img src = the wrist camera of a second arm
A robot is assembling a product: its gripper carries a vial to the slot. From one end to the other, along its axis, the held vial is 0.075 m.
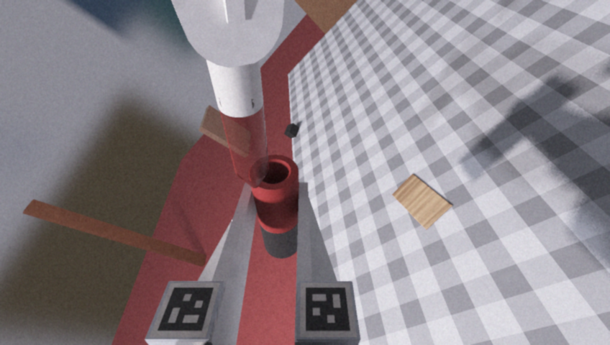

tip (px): (255, 185)
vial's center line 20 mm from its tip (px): (248, 147)
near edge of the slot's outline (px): (275, 182)
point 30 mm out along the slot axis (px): (266, 113)
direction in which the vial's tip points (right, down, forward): [-0.04, 0.62, 0.78]
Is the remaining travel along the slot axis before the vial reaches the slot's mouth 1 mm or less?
no
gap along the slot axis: 10.0 mm
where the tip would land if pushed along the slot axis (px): (258, 201)
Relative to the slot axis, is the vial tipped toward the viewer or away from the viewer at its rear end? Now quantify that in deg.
5 deg toward
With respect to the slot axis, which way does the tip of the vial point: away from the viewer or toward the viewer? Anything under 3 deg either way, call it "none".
away
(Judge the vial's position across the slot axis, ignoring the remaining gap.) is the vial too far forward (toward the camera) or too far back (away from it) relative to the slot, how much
too far forward, 15.1 mm
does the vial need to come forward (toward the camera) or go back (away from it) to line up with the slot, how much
back, 15.1 mm
